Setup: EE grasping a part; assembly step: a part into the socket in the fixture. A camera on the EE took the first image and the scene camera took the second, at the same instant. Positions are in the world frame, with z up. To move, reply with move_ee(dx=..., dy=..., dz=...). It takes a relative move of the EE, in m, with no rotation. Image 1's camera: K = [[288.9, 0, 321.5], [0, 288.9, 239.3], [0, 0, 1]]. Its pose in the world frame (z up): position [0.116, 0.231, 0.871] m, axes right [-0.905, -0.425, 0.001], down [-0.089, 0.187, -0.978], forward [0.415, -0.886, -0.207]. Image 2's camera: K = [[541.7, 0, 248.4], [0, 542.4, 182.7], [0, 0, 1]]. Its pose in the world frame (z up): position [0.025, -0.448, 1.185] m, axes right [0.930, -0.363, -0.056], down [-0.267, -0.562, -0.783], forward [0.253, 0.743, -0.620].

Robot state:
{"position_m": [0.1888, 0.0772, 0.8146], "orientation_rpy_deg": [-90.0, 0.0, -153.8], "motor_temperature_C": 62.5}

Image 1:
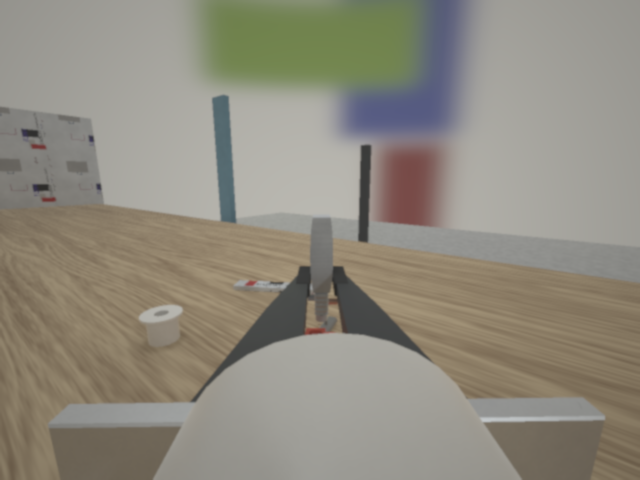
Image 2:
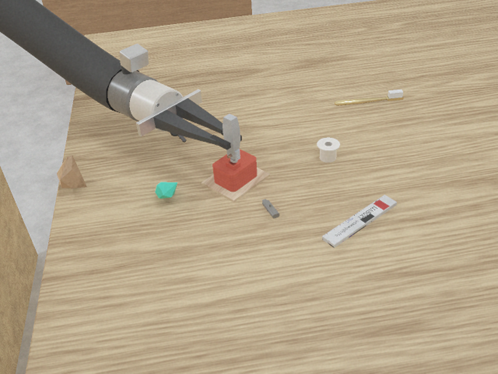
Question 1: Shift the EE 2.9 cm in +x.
move_ee(dx=0.0290, dy=0.0000, dz=0.0000)

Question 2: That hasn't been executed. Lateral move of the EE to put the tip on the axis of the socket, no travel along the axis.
move_ee(dx=0.0004, dy=0.0071, dz=0.0000)
